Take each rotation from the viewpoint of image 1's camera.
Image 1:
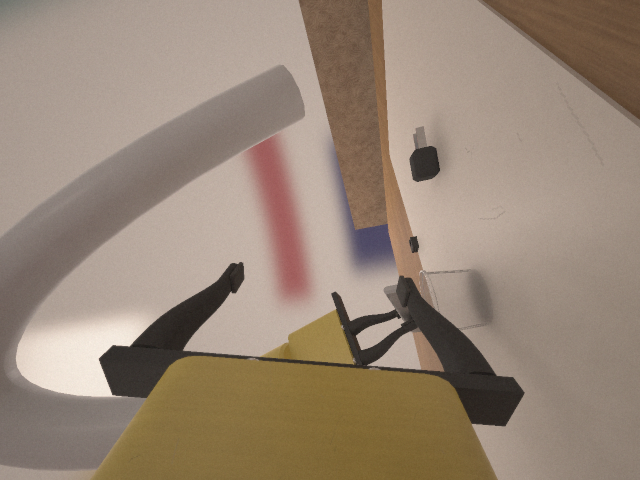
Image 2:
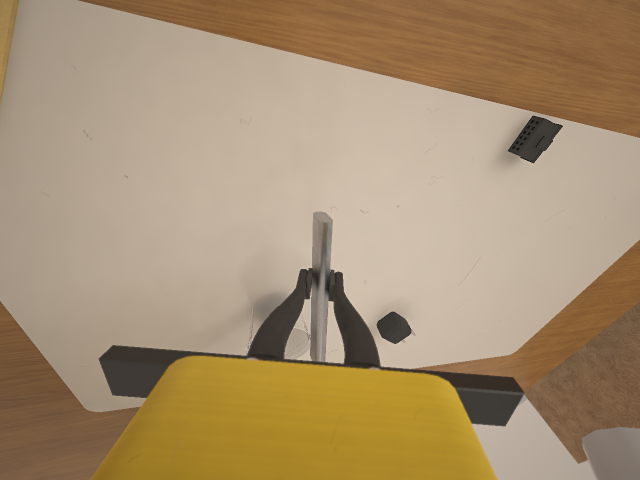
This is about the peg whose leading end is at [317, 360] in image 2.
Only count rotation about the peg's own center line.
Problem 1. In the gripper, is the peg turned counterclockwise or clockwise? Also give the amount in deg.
18 deg clockwise
